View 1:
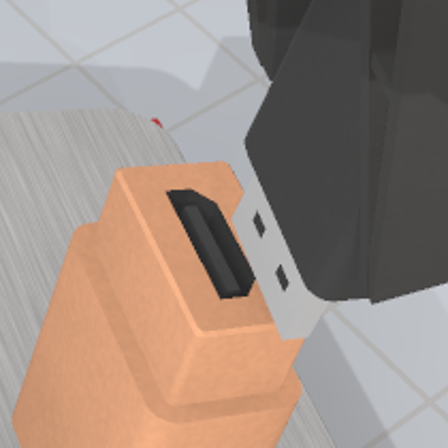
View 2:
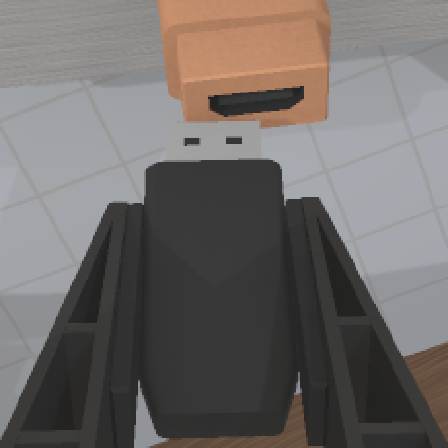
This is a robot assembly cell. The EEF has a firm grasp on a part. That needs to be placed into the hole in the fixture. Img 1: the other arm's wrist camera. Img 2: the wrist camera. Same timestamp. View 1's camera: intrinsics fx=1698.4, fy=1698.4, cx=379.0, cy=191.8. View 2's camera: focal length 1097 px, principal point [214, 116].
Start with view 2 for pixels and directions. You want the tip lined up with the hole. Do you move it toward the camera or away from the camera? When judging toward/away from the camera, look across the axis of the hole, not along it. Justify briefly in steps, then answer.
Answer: View 2: tip at [212, 130], hole at [256, 102]
View 1: tip at [276, 278], hole at [214, 241]
Let g be the gap along the axis, d the offset away from view 2's camera, and s the offset to the right in view 2
s ≈ -7.2 mm
In view 2 it looks 2.9 mm out along the axis: 0.73 g + 0.69 d + 0.02 s = 2.9
In view 1 it looks 6.6 mm across the axis (right is positive): 0.73 d - 0.68 s = 6.6
Solving: g = 2.0 mm, d = 2.3 mm
Answer: toward

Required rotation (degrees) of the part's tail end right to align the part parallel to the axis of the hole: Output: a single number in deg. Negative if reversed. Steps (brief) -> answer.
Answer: Tip at [212, 130]
30 mm back along its center line: [216, 298]
If it were straight, that would be at [237, 296]
The difference has a component of 20.9 px left
At about 7.61 px/mm, that's 20.9 / 7.61 = 2.7 mm
Its tail end leans asin(2.7 / 30) = 5° that way, so its tip points right
Answer: +5

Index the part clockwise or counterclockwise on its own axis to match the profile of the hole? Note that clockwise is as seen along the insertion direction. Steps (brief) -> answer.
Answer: Across its tip, its midline runs from [165, 131] to [259, 129]
Matched to the hole, that would run from [166, 132] to [259, 128]
So it's rolled about 2° clockwise
Answer: counterclockwise
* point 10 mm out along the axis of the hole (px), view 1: [245, 165]
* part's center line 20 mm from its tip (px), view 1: [356, 133]
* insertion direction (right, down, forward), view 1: [-0.34, 0.71, 0.61]
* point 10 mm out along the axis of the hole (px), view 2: [266, 151]
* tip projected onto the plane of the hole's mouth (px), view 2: [211, 120]
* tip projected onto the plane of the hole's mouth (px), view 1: [269, 292]
